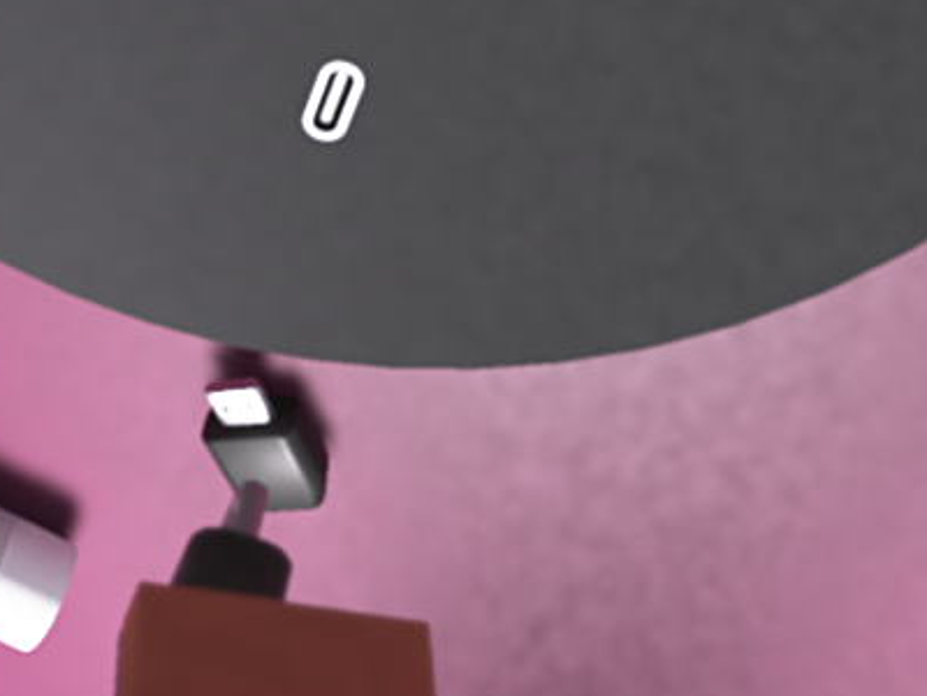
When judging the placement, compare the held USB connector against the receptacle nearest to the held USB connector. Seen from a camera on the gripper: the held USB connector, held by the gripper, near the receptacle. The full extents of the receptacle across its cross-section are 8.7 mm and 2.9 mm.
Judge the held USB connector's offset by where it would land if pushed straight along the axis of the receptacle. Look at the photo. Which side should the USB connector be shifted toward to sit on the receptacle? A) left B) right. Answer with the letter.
A
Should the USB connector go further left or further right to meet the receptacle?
left
